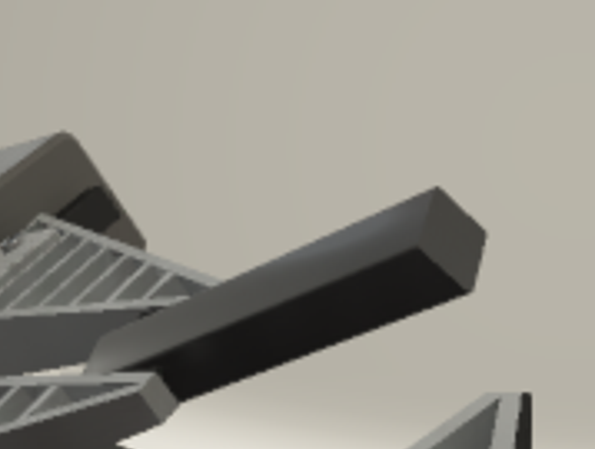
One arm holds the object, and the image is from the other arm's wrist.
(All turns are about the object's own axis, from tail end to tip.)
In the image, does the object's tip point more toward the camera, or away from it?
toward

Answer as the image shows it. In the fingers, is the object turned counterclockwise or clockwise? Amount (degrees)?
16° counterclockwise

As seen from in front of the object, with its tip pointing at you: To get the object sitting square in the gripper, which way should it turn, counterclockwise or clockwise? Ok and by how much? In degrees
16° clockwise

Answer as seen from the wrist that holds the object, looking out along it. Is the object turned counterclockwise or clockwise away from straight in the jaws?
clockwise

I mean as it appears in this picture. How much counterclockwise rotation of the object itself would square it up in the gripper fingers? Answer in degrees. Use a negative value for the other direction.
-16
